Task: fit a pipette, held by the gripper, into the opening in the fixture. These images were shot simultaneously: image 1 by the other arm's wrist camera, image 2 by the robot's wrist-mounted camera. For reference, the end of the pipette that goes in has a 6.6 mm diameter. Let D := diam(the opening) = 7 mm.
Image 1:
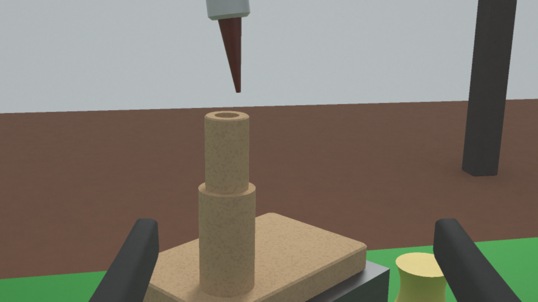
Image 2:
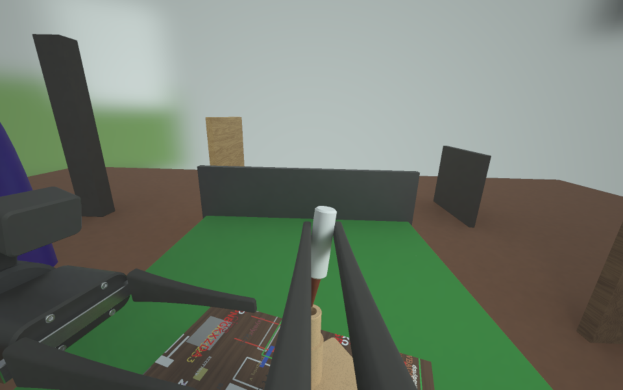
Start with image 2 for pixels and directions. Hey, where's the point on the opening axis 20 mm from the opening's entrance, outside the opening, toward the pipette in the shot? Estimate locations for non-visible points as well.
(311, 282)

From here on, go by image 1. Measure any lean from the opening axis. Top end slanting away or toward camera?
away

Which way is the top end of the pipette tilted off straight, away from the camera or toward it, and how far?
Away from the camera, 5 degrees

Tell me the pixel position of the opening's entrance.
(226, 115)

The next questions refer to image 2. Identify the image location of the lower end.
(311, 306)

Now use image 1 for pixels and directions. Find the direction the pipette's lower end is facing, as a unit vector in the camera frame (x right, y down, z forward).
[0.11, 0.98, 0.18]

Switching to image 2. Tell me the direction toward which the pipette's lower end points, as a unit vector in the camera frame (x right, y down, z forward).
[-0.13, 0.97, 0.20]

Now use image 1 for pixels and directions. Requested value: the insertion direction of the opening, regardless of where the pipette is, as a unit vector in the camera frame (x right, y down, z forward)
[-0.02, 0.97, 0.26]

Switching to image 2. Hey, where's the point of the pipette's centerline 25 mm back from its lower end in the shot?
(317, 267)

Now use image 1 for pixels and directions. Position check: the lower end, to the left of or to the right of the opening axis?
Right

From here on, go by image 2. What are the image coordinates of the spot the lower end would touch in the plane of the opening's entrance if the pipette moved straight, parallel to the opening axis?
(311, 315)

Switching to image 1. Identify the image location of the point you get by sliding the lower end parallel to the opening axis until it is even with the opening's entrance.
(238, 114)

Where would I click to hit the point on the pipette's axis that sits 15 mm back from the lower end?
(232, 38)

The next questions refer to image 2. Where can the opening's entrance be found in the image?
(311, 311)

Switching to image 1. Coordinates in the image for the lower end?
(238, 92)

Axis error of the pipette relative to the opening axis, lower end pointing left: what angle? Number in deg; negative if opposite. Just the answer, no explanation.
-7

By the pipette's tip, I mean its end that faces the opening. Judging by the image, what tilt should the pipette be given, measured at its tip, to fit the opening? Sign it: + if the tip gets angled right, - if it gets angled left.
-7°

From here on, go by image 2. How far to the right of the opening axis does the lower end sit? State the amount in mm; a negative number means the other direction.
0

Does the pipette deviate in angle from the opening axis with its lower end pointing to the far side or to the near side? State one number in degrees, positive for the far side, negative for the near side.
-6

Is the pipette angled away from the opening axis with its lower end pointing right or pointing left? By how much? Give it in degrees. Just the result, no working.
Left, 6°

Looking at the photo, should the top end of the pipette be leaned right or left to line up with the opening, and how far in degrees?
Left, 6°
